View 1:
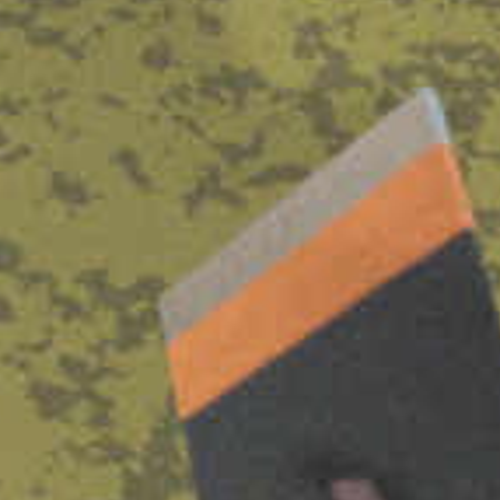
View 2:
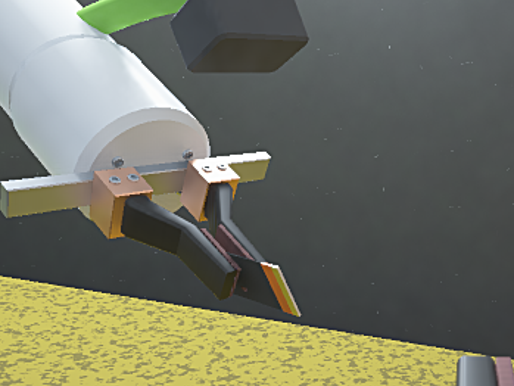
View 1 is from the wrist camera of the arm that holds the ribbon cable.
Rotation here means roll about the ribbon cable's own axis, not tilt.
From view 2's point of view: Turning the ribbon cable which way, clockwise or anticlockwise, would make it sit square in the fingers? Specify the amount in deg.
23° clockwise
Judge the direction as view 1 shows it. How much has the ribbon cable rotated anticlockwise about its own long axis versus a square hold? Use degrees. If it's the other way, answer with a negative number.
-23
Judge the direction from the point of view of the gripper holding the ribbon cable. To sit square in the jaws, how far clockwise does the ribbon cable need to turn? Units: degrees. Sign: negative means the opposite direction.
-23
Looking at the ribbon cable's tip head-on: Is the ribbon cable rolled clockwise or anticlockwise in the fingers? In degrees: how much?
23° anticlockwise
